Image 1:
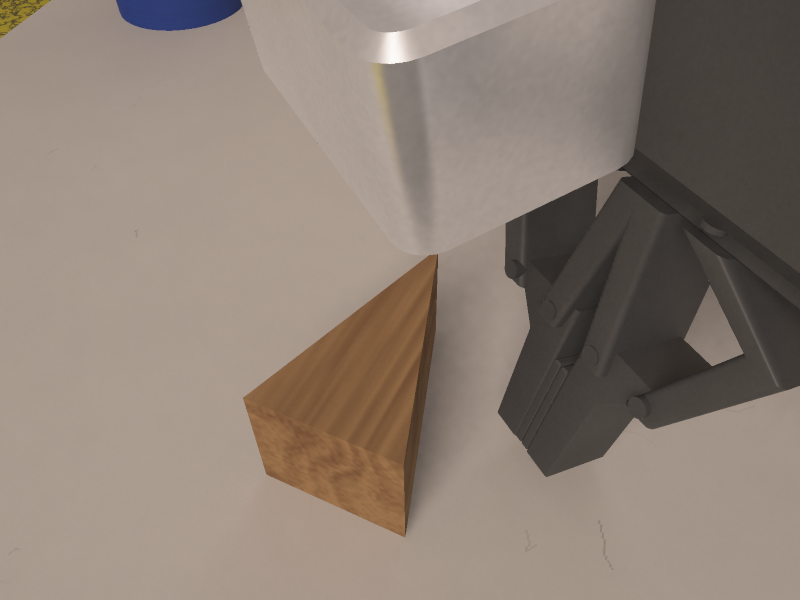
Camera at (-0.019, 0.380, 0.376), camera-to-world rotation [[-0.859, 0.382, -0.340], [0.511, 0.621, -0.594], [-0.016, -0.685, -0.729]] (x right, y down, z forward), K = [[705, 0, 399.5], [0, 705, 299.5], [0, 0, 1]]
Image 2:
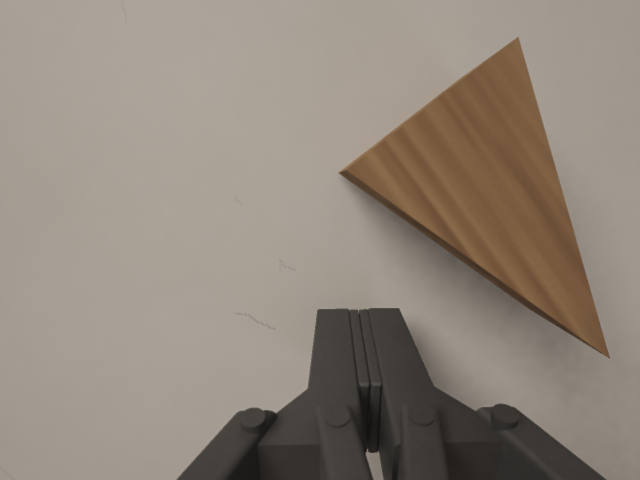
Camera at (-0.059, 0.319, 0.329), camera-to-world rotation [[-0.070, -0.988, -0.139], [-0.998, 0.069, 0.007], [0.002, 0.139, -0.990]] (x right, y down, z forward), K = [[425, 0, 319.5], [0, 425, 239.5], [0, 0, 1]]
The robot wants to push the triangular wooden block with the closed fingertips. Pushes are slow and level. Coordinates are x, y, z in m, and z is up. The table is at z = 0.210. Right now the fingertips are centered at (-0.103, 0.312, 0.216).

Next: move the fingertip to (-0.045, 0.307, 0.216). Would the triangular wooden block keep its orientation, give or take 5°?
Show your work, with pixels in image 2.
The push goes from (357, 339) to (363, 123).
In image 2, it goes mostly up.
The center of mass is at (464, 191). Projected to the push's height, it's at (450, 190).
The push's line passes left of the center of mass.
Pushing up, left of the center of mass, turns it clockwise.
Answer: No

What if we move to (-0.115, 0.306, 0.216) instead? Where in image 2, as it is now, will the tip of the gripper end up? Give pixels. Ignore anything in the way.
(381, 378)

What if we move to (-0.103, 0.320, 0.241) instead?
(328, 383)

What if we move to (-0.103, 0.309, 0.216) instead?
(366, 338)

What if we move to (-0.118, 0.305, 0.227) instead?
(390, 407)

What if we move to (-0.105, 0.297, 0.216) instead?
(409, 342)

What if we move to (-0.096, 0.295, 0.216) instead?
(418, 310)

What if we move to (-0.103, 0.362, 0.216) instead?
(175, 351)
